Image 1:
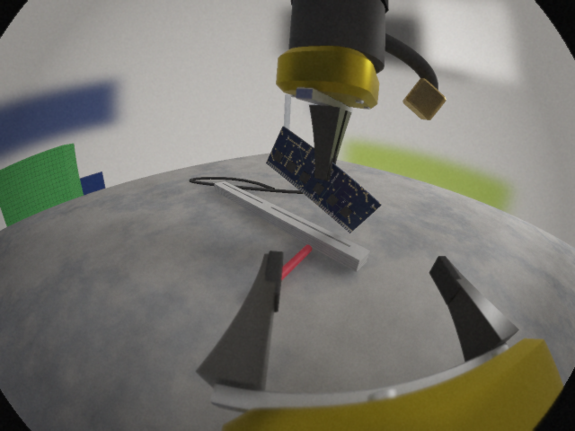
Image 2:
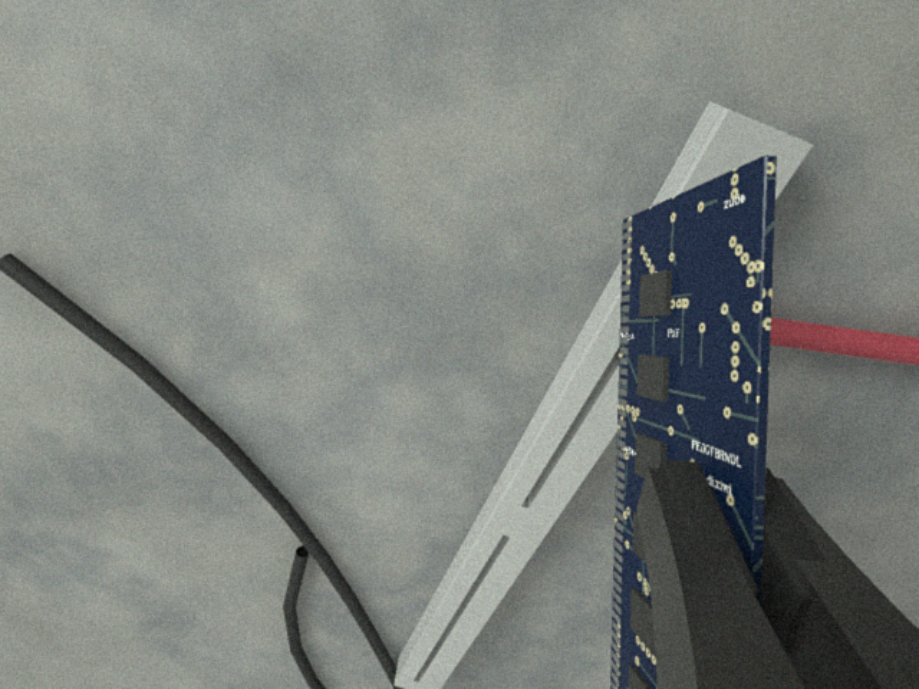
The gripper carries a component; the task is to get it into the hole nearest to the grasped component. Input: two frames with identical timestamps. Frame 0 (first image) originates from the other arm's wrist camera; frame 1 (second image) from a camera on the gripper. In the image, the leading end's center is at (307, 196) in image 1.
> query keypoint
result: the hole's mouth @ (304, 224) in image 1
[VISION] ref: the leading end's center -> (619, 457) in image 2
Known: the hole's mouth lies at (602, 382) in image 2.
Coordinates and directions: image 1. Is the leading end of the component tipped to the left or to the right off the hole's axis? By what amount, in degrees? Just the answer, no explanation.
left, 23°

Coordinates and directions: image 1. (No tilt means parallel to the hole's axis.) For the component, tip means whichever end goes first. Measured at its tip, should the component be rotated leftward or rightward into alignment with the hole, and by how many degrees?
Rightward, 23°

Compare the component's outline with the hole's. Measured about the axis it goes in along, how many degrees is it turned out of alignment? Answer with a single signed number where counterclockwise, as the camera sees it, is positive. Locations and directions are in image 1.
+17 degrees

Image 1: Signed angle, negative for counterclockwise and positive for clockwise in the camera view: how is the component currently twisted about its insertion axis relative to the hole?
-17°

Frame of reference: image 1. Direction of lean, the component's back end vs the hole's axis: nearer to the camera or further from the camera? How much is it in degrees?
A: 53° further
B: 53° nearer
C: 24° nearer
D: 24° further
C
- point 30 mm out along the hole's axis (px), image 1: (308, 191)
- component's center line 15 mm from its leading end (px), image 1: (316, 184)
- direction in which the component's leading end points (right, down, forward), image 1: [-0.37, 0.57, 0.74]
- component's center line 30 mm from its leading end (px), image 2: (712, 508)
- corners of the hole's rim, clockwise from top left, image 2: (706, 205), (717, 209), (530, 504), (523, 502)
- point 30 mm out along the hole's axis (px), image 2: (624, 474)
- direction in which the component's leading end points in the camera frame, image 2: [-0.14, -0.03, 0.99]
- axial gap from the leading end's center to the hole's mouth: 26 mm
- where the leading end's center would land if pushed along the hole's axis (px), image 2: (601, 382)
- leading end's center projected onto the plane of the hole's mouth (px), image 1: (305, 223)
